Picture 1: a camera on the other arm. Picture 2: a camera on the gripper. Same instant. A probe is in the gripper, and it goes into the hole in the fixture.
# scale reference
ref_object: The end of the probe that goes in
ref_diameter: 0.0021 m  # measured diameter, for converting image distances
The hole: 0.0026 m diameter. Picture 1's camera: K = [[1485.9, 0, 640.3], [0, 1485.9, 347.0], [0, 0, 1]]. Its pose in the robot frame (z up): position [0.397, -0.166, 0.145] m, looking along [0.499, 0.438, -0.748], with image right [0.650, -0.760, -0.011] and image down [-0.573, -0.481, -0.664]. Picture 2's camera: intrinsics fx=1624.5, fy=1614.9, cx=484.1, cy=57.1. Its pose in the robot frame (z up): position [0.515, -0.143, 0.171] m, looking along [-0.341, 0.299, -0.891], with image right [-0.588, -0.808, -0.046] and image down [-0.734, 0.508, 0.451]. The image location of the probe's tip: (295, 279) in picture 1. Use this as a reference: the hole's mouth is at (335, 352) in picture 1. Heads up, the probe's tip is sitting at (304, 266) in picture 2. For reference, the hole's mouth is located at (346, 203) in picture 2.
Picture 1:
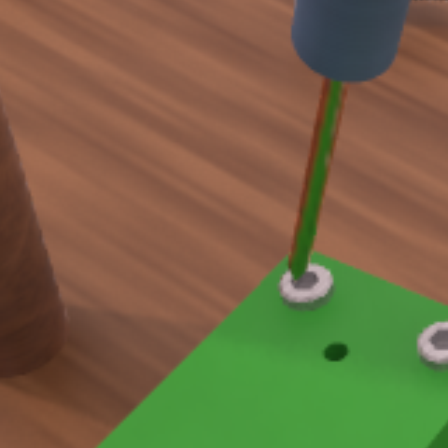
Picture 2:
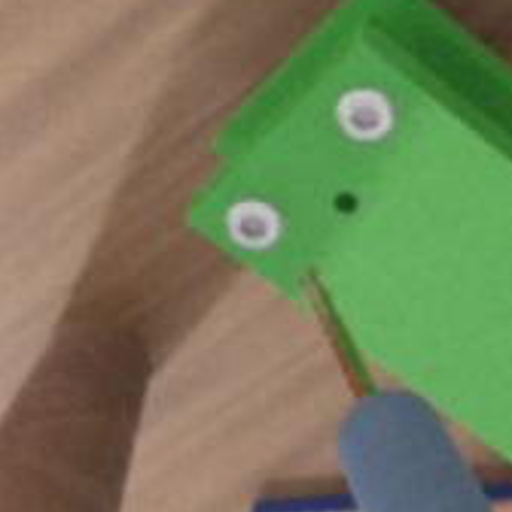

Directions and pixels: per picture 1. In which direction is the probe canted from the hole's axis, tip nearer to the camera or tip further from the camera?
Further
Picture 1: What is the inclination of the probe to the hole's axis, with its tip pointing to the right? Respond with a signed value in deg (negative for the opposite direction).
-12
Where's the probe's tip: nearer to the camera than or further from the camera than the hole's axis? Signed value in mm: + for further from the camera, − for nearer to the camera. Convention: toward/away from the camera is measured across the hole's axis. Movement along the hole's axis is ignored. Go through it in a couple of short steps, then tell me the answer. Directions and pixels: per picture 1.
Picture 1: tip at (295, 279), hole at (335, 352)
Picture 2: tip at (304, 266), hole at (346, 203)
Let g be the gap along the axis, d the offset away from picture 1's camera, and s the offset to the right in picture 1
s ≈ -2.2 mm
In picture 1 it looks 8.2 mm out along the axis: 0.68 g + 0.73 d + 0.01 s = 8.2
In picture 2 it looks -2.6 mm across the axis (right is positive): -0.95 d - 0.31 s = -2.6
Solving: g = 8.4 mm, d = 3.5 mm
Answer: 3.5
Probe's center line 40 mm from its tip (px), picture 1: (343, 44)
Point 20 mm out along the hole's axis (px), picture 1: (301, 214)
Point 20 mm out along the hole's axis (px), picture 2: (320, 315)
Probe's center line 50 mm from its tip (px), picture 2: (416, 493)
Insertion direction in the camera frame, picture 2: [0.05, -0.45, 0.89]
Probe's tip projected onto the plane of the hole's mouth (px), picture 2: (315, 222)
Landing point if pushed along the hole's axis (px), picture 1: (309, 333)
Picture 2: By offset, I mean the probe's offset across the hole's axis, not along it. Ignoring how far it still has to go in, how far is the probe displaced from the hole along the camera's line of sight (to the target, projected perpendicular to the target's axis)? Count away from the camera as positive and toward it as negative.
+3.2 mm
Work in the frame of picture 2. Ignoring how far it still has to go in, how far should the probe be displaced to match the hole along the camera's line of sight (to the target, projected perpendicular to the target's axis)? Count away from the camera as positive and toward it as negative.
-3.2 mm
